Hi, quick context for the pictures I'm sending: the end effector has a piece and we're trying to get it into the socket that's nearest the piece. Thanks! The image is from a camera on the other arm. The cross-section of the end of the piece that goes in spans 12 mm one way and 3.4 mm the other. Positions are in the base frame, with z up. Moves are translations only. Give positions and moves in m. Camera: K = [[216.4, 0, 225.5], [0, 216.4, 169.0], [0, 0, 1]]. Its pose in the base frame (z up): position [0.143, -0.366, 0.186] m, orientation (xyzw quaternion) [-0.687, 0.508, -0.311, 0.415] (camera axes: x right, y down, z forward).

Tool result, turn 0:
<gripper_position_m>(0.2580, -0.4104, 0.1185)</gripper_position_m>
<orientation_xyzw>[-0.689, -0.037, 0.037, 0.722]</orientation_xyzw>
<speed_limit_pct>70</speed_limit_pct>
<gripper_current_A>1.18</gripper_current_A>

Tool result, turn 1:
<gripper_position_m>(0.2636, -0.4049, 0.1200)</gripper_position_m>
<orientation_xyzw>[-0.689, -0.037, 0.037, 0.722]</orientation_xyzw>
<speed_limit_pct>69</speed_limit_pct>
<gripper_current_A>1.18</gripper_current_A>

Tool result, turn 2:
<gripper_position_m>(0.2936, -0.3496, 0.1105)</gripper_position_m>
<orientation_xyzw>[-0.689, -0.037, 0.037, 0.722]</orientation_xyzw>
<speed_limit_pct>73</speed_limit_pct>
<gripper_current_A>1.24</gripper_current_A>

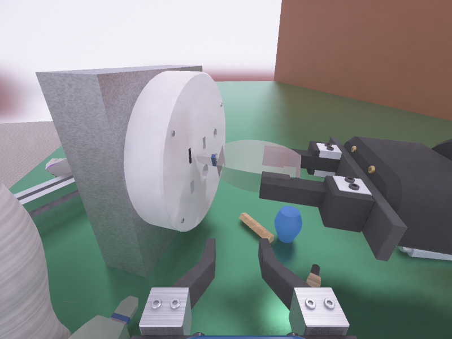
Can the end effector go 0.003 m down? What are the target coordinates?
(0.2936, -0.3496, 0.1075)

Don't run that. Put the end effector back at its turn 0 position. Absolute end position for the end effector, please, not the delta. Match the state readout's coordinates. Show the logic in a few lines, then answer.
Now at (0.2936, -0.3496, 0.1105)
Move by (-0.0356, -0.0608, 0.0080)
x: 0.2936 - 0.0356 = 0.2580
y: -0.3496 - 0.0608 = -0.4104
z: 0.1105 + 0.0080 = 0.1185
So: (0.2580, -0.4104, 0.1185)

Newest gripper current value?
1.24 A
